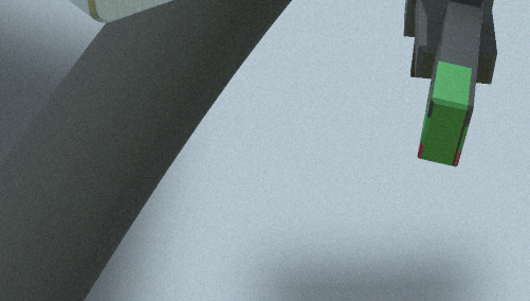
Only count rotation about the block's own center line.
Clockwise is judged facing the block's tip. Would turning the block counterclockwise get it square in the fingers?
Yes
